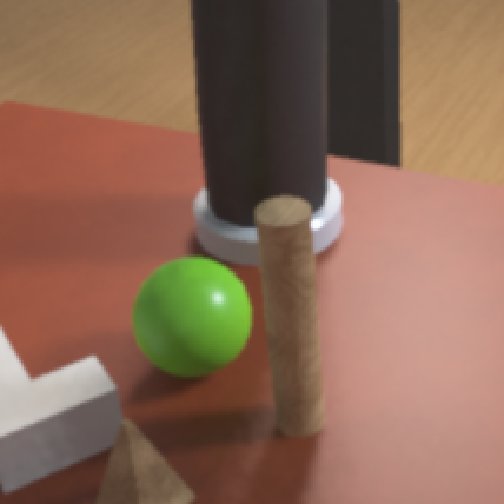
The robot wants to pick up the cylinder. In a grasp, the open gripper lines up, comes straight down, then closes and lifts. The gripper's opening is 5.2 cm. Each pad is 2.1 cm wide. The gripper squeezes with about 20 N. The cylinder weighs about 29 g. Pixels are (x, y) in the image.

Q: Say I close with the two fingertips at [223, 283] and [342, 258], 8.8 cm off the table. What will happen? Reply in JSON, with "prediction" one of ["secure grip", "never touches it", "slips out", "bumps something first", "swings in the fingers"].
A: {"prediction": "secure grip"}
